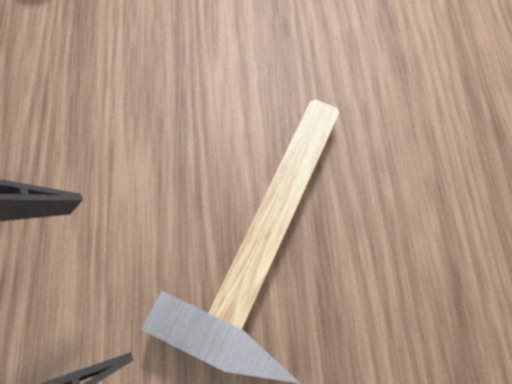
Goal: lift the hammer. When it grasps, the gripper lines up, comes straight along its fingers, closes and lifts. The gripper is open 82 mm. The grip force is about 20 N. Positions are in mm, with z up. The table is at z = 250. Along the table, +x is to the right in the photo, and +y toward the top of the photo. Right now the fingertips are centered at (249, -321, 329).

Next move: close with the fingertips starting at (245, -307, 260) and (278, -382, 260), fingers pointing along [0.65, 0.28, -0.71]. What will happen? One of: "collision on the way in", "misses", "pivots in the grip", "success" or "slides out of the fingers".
slides out of the fingers
